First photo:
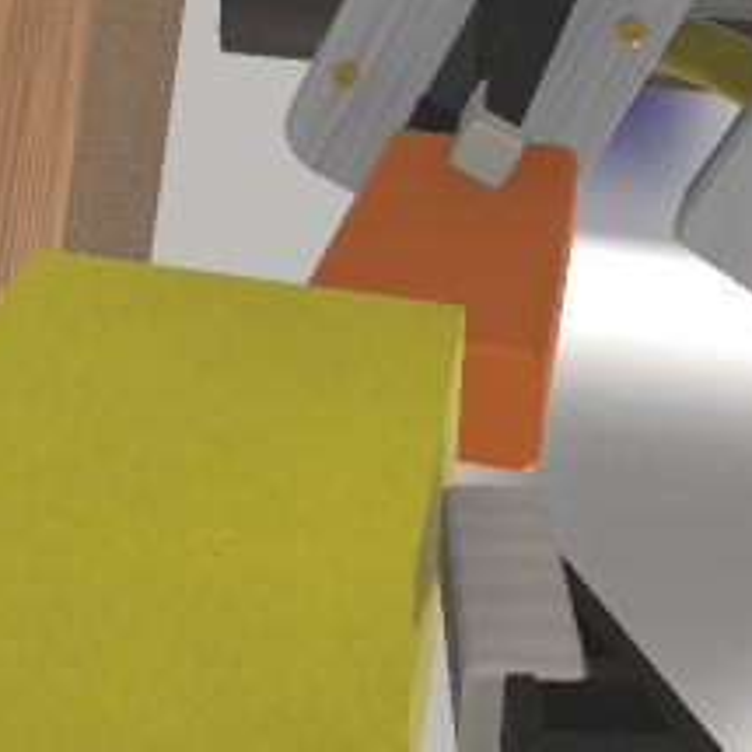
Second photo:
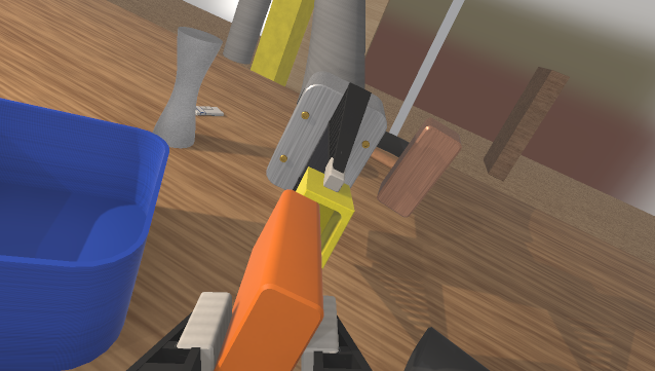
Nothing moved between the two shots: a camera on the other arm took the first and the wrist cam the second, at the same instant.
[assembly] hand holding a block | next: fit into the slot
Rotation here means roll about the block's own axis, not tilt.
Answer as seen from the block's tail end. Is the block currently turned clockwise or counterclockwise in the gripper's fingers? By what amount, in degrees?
clockwise, 26°
